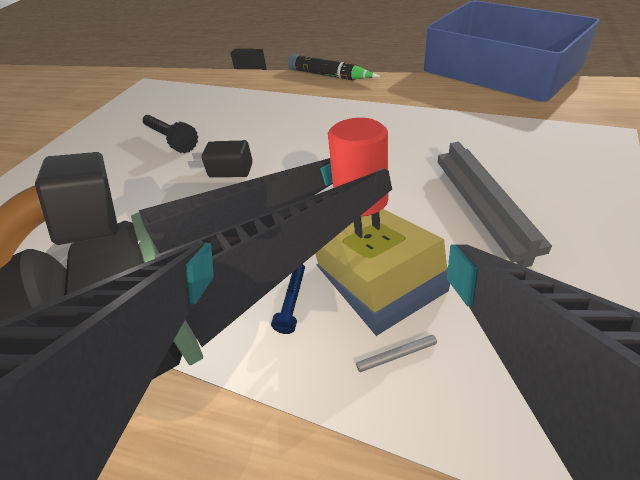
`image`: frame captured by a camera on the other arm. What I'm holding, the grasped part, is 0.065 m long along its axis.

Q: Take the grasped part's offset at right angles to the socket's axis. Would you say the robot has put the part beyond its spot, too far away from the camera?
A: No

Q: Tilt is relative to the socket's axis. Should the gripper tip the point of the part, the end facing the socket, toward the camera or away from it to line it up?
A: Toward the camera

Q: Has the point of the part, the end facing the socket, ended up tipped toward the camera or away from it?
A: Away from it

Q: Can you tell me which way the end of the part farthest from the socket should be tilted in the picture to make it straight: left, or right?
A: Left

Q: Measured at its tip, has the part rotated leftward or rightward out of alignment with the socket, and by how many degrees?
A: Leftward, 7°

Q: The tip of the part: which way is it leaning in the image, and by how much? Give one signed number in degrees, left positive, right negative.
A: 7°

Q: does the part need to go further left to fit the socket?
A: no
